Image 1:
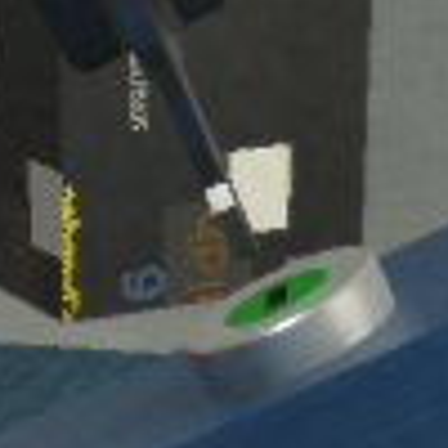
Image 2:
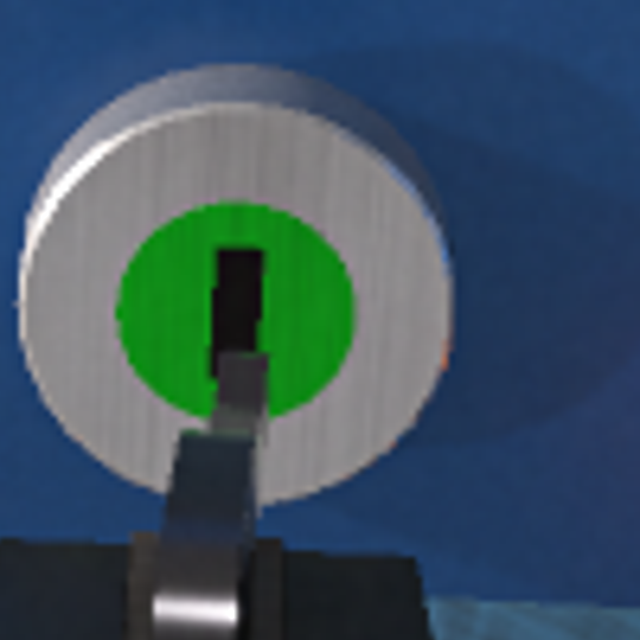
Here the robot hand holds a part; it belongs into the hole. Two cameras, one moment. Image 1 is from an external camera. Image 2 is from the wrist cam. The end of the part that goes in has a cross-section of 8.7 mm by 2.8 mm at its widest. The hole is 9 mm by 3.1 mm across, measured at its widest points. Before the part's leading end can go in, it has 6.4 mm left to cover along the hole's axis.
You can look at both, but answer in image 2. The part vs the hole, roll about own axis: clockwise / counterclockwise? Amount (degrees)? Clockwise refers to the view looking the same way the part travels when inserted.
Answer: Counterclockwise, 1 degree
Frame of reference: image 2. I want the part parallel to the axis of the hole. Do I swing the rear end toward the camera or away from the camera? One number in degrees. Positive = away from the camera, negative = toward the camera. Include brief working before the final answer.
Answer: If it were straight, the part would be seen about 25° from end-on
It's seen about 22° from end-on
Its rear end leans 25 - 22 = 3° toward the camera, so its tip points away from the camera
So: 3
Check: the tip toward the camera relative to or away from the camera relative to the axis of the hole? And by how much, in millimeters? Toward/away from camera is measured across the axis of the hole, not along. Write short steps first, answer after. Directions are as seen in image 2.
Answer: Image 2: tip at [249, 371], hole at [236, 315]
Image 1: tip at [248, 255], hole at [276, 297]
Let g be the gap along the axis, d the offset away from image 2's camera, and s the offset to the right in image 2
s ≈ 0.9 mm
In image 2 it looks 3.3 mm out along the axis: 0.41 g + 0.91 d - 0.01 s = 3.3
In image 1 it looks 6.4 mm out along the axis: 0.97 g + 0.25 d + 0.03 s = 6.4
Solving: g = 6.4 mm, d = 0.8 mm
So: Away, 0.8 mm
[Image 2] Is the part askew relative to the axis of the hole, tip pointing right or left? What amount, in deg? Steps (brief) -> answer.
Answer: Tip at [249, 371]
30 mm back along its center line: [212, 593]
If it were straight, that would be at [244, 622]
The difference has a component of 33.0 px left
At about 19.53 px/mm, that's 33.0 / 19.53 = 1.7 mm
Its rear end leans asin(1.7 / 30) = 3° that way, so its tip points right
So: Right, 3 degrees
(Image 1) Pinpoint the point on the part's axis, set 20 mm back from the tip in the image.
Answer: [186, 114]
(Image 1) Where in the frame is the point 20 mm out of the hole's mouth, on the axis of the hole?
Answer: [207, 159]
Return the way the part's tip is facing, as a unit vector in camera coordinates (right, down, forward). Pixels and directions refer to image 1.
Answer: [0.41, 0.85, 0.34]
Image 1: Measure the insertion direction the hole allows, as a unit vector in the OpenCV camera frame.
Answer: [0.46, 0.84, 0.28]
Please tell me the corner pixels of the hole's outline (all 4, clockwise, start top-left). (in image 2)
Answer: [215, 245], [265, 248], [257, 383], [207, 380]
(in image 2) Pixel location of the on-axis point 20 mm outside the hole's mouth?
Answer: [232, 464]
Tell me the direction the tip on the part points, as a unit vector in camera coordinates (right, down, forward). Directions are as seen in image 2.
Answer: [0.07, -0.50, 0.87]
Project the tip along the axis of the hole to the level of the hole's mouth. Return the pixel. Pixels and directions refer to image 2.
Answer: [250, 326]
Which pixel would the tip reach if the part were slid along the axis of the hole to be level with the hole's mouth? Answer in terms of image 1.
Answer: [270, 298]
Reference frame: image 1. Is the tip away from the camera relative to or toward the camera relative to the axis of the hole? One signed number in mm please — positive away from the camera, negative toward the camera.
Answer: 0.8
